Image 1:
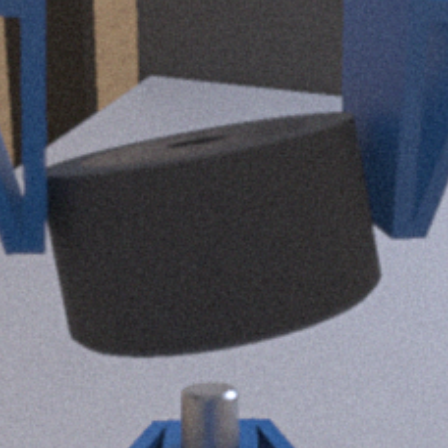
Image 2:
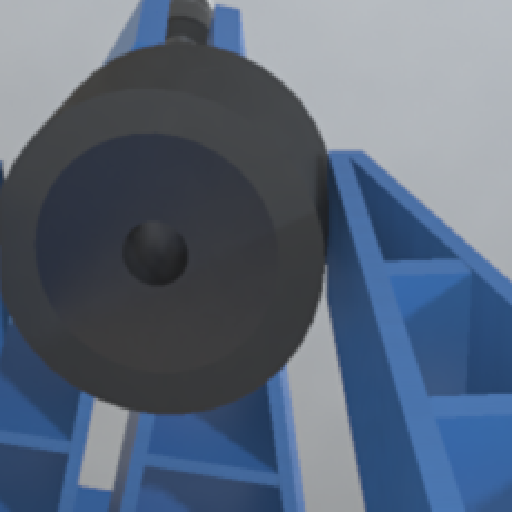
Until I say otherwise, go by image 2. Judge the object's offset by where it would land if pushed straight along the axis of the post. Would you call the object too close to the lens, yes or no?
No
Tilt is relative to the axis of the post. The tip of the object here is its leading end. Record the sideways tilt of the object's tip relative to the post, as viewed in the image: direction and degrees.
Right, 10°
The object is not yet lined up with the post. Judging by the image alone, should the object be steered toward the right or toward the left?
Toward the left
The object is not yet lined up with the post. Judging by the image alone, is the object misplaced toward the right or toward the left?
Toward the right
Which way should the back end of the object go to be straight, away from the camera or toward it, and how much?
Toward the camera, 3 degrees.
